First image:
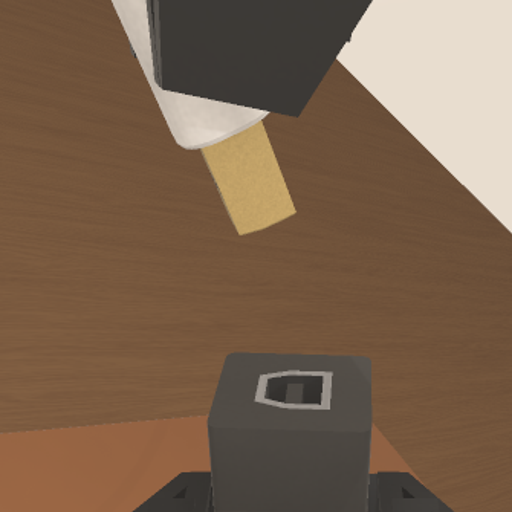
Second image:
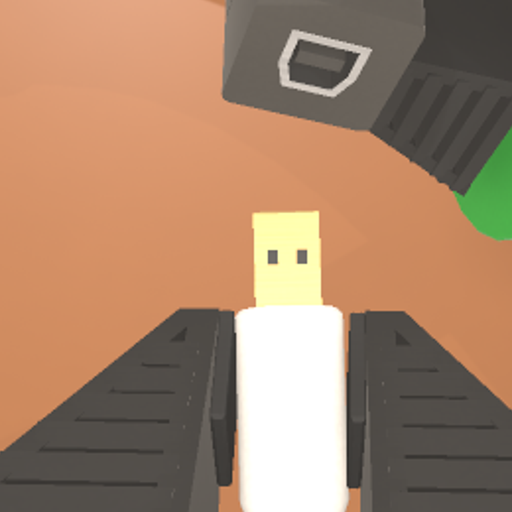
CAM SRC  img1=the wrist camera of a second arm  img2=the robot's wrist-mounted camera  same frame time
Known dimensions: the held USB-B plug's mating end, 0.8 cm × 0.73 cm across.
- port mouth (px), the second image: [319, 66]
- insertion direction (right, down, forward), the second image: [0.01, -0.91, 0.42]

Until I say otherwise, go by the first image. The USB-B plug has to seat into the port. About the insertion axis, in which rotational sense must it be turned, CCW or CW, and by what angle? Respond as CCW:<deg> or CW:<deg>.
CW:17.8

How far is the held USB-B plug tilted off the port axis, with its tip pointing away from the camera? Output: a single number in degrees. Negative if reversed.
7.2

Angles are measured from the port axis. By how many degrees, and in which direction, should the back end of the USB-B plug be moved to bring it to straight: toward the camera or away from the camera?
7.2°, away from the camera
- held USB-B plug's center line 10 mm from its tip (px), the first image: [230, 137]

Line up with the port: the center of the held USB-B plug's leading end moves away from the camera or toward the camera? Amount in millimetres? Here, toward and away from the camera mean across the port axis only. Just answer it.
toward, 3.5 mm

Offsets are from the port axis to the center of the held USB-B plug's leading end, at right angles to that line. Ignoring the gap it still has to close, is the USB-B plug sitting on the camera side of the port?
No
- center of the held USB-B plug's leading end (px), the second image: [285, 218]
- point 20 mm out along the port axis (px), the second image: [320, 190]
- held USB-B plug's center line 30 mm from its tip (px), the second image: [293, 457]
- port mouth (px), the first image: [294, 389]
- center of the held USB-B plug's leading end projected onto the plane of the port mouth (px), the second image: [287, 81]
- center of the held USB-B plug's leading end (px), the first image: [262, 215]

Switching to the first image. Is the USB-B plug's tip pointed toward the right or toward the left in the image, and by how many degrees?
Toward the right, 20.1°

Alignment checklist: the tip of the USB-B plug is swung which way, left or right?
right
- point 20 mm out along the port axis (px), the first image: [293, 242]

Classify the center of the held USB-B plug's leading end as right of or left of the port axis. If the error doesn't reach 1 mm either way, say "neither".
left

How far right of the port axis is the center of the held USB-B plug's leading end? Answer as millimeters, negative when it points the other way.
-3.7
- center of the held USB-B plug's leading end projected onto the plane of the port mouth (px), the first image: [266, 377]

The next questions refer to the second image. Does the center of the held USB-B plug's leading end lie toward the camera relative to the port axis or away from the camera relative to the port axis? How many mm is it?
away, 2.8 mm
